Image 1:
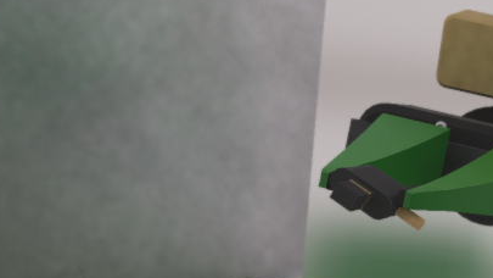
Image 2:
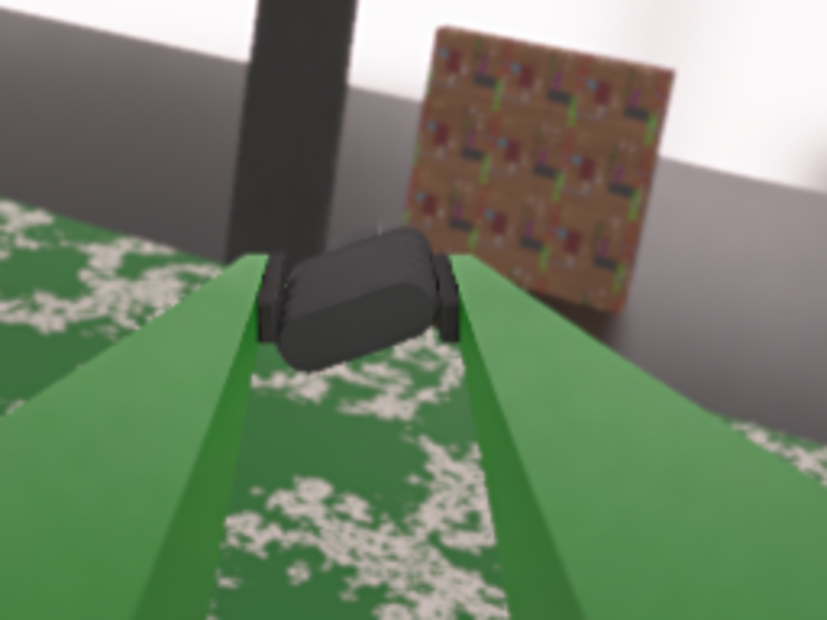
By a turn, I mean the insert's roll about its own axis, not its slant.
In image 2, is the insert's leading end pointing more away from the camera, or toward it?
away

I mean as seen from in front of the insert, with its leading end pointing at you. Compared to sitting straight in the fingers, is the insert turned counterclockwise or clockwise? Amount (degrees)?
clockwise, 21°

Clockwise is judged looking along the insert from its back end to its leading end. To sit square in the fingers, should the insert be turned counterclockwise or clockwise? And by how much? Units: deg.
clockwise, 21°

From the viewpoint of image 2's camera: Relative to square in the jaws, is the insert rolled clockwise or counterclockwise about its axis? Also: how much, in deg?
counterclockwise, 21°
